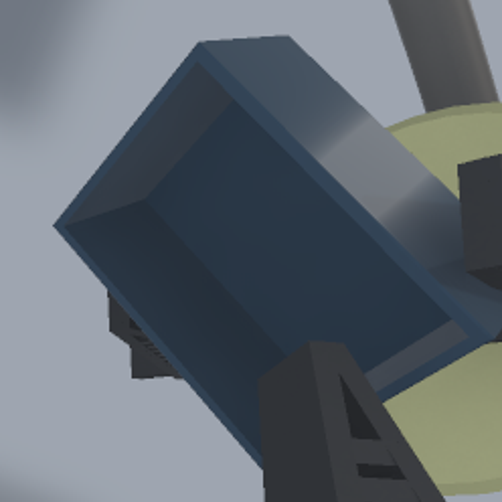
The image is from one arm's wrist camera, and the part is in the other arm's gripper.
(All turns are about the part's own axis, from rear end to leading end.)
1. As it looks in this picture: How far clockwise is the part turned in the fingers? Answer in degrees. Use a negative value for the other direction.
-28.8
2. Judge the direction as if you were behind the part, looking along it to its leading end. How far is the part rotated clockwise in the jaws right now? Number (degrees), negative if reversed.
28.8
